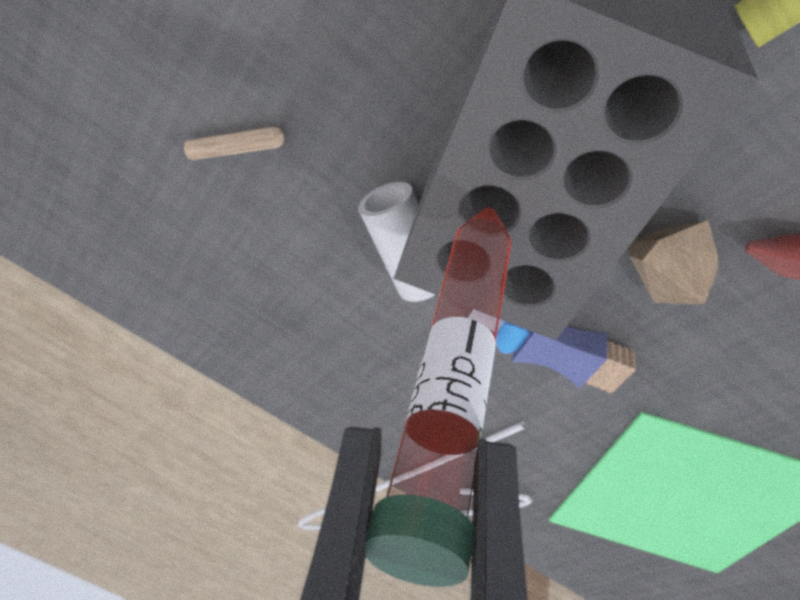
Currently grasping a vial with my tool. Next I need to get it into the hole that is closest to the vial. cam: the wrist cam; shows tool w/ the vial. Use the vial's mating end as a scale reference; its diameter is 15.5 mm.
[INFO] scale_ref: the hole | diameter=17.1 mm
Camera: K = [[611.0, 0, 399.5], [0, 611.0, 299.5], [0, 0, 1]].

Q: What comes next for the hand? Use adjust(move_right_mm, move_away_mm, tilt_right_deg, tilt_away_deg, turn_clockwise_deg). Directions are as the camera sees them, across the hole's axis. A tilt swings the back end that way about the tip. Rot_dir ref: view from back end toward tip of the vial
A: adjust(0.1, 0.0, 0, 0, 0)
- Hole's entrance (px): [489, 211]
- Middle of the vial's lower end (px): [488, 213]
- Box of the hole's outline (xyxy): [460, 186, 518, 234]
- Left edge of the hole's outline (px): [460, 206]
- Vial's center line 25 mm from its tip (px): [477, 267]
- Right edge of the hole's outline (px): [518, 216]
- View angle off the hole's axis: 36°
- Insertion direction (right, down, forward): [0.22, -0.68, 0.70]
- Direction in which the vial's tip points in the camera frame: [0.22, -0.68, 0.70]
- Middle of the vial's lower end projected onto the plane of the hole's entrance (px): [489, 211]
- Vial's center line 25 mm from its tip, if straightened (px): [477, 268]
